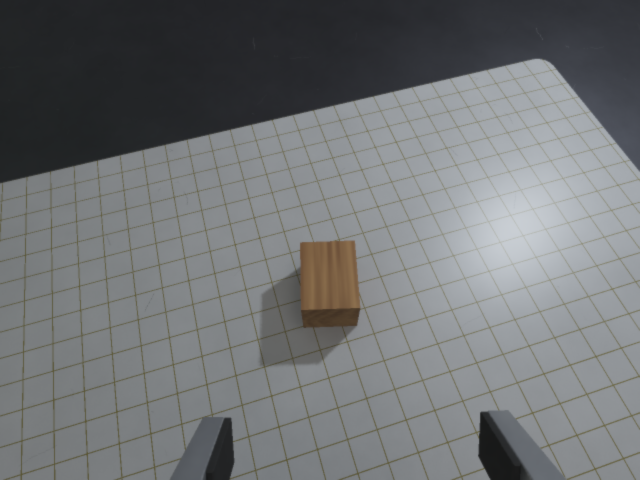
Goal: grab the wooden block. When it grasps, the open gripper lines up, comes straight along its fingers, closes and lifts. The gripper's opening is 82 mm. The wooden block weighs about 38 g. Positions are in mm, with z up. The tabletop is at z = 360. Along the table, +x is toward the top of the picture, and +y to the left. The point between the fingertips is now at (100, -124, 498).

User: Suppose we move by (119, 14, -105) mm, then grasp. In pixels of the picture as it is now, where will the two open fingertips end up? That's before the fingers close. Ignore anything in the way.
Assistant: (258, 261) and (381, 258)

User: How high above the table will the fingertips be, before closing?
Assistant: 32 mm

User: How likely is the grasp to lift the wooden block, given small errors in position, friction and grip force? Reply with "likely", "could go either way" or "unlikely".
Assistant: likely

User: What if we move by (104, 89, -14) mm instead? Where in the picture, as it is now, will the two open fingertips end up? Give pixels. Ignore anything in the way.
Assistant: (72, 204) and (244, 200)

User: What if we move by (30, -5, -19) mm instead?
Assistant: (260, 363) and (464, 358)

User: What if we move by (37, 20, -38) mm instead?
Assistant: (211, 356) and (394, 352)

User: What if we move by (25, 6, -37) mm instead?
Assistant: (241, 384) and (430, 380)

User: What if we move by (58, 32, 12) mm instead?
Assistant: (156, 267) and (375, 262)

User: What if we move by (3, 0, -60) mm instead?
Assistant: (257, 444) and (438, 439)

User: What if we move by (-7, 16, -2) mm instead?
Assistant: (185, 463) and (432, 457)
